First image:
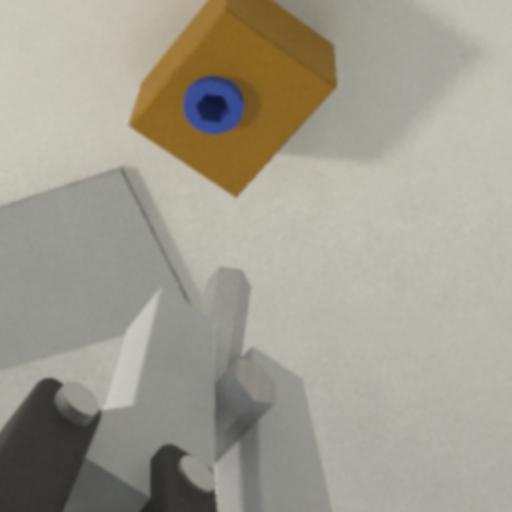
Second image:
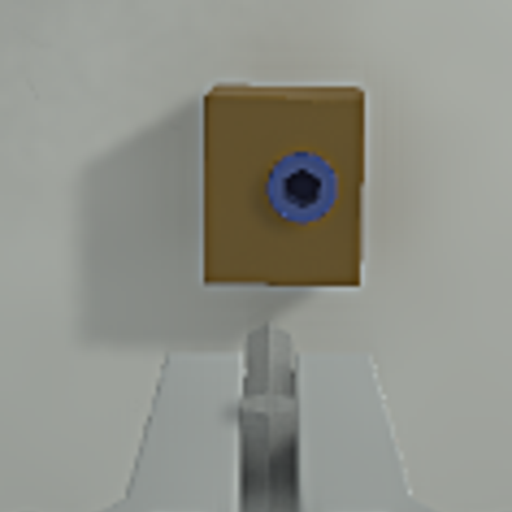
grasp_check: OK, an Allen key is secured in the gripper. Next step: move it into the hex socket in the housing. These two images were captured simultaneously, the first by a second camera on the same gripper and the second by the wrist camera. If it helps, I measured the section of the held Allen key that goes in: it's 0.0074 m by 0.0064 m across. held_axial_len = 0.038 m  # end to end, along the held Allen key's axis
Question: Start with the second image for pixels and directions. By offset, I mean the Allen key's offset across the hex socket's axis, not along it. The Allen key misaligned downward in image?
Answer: Yes
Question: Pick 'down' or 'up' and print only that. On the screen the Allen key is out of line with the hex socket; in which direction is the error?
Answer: down
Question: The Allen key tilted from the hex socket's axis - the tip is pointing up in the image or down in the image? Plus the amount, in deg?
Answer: 0°
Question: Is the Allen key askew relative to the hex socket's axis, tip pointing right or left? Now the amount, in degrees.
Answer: left, 3°
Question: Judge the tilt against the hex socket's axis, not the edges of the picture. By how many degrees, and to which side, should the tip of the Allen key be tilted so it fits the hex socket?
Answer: 3° to the right
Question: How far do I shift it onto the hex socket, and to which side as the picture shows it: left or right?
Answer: 2.9 mm to the right
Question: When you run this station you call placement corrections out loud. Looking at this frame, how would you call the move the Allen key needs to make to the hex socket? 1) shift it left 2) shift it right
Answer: 2
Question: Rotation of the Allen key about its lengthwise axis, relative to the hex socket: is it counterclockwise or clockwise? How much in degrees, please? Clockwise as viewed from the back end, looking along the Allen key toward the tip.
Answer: counterclockwise, 1°
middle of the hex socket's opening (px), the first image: (212, 108)
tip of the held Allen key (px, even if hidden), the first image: (229, 282)
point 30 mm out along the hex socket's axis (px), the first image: (201, 175)
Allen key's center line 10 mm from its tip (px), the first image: (222, 320)
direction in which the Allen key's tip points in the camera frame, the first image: [0.11, -0.38, 0.92]
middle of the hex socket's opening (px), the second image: (302, 189)
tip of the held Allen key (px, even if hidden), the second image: (269, 346)
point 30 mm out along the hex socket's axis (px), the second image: (298, 217)
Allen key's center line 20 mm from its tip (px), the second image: (269, 391)
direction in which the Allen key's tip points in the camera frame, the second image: [0.00, -0.03, 1.00]
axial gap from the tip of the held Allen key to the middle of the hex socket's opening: 74.0 mm
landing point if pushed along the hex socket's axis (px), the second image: (287, 239)
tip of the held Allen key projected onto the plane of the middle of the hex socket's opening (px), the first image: (249, 83)
